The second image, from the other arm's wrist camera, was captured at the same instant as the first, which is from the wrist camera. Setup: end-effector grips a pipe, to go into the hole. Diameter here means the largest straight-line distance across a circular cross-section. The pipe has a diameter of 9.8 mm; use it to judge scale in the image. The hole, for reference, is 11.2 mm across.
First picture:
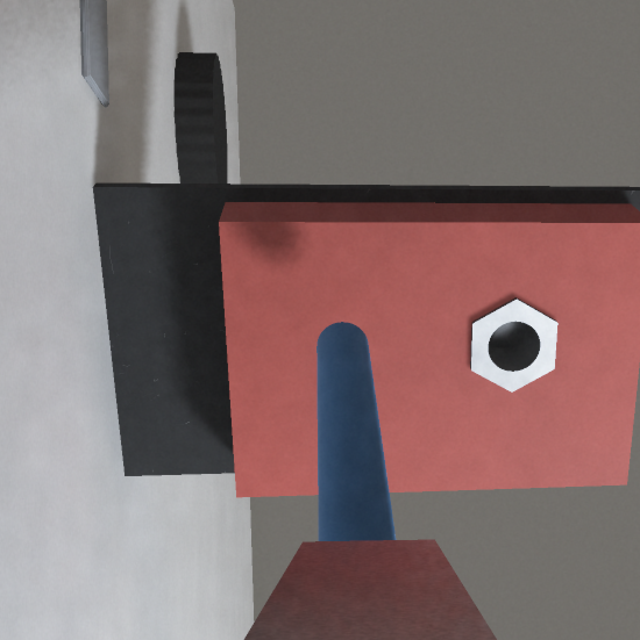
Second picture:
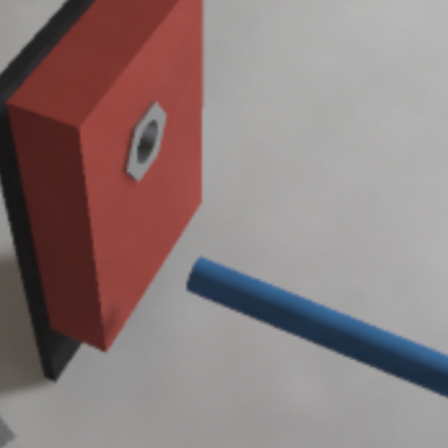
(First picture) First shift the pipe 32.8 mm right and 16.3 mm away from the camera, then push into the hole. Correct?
Yes. It's already straight, so go ahead.
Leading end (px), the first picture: (342, 346)
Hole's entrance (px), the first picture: (514, 346)
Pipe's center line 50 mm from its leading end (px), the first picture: (351, 457)
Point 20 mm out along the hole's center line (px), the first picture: (531, 381)
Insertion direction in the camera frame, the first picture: [-0.14, -0.41, 0.90]
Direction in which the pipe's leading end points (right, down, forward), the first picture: [-0.14, -0.40, 0.91]
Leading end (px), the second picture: (194, 274)
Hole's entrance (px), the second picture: (147, 142)
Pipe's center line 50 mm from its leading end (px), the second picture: (372, 346)
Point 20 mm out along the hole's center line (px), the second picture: (222, 169)
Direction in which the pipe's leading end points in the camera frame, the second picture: [-0.86, -0.34, 0.39]
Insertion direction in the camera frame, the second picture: [-0.86, -0.34, 0.38]
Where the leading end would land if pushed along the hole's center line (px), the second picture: (140, 252)
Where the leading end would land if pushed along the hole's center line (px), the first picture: (340, 320)
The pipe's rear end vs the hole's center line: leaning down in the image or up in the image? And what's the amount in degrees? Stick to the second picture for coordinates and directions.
Down, 0.4°
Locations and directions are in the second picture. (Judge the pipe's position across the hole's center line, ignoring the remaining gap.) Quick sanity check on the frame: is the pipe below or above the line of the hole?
Below
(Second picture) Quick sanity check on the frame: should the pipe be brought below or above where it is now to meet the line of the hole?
Above
